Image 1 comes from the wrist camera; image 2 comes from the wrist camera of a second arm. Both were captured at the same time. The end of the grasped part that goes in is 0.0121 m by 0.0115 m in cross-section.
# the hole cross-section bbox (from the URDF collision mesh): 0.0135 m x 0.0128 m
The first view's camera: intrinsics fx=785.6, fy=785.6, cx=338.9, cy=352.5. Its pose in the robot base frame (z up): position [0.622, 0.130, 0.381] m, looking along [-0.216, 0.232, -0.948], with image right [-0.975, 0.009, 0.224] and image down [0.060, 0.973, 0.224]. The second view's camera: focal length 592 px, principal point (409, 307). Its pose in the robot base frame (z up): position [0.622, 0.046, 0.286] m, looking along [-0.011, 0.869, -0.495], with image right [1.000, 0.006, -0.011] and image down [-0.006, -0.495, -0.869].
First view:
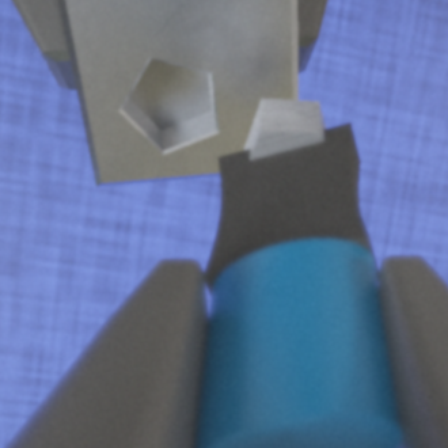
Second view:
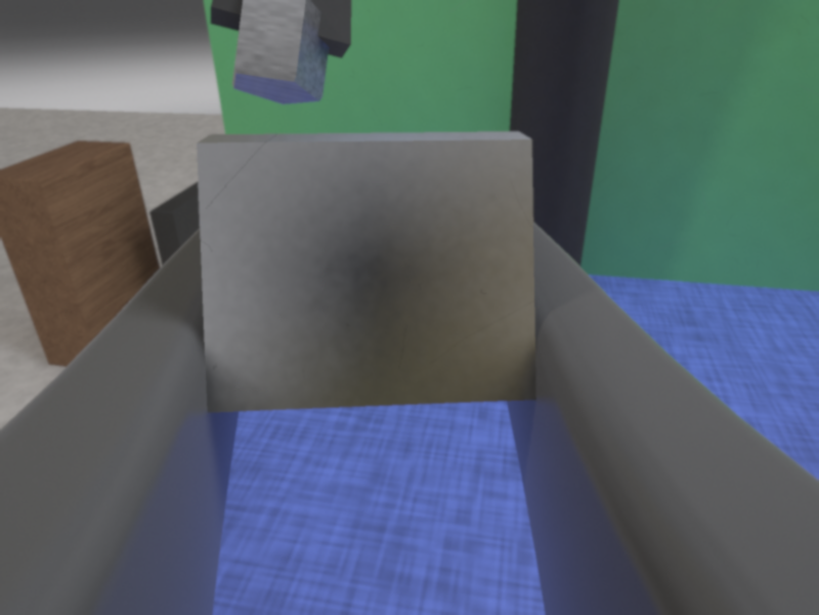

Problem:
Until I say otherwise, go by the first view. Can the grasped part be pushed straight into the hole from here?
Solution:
Not yet. Tilt the grasped part's back end 9° right and 2° to the far side, pivoting on its tip. Turn it 15° clockwise, as seen from its back end. Move the grasped part 14.3 mm left and 2.9 mm to the near side. Then push it straight in.
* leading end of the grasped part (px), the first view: (289, 135)
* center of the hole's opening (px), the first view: (173, 106)
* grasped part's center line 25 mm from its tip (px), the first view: (291, 234)
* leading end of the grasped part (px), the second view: (273, 90)
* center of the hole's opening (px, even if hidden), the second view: (388, 175)
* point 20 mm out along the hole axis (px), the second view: (384, 21)
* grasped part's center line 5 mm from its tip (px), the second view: (278, 51)
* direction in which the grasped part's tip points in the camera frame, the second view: [-0.14, 0.99, 0.04]
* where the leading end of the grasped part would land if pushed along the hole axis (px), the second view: (276, 177)
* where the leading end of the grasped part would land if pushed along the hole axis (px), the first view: (275, 100)
